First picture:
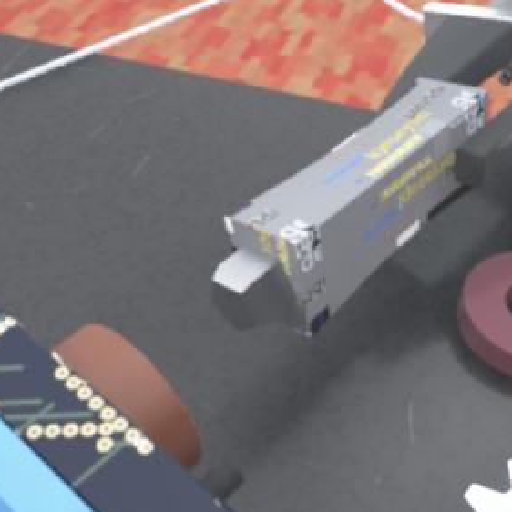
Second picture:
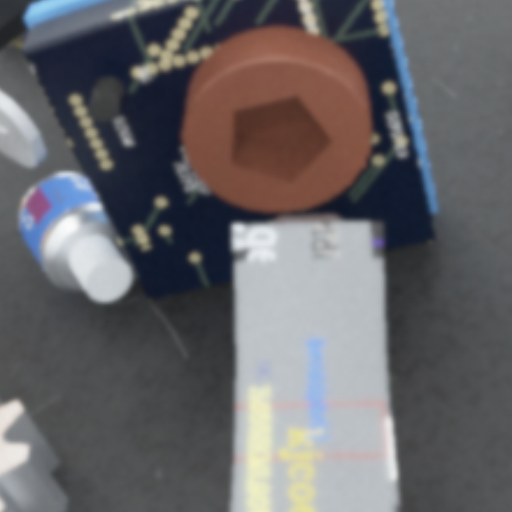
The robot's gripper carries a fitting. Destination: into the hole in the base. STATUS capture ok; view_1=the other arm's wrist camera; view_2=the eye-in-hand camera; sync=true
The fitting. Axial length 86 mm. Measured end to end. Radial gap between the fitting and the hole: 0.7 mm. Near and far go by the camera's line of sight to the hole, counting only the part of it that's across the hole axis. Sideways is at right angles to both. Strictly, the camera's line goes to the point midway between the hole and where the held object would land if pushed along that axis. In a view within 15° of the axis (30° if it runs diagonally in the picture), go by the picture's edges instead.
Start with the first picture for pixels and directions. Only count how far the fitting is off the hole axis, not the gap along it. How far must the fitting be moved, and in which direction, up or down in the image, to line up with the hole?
2.1 mm down

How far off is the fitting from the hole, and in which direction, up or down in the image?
2.1 mm up

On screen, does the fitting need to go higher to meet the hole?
No

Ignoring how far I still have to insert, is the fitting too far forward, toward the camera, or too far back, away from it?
It's too far back.
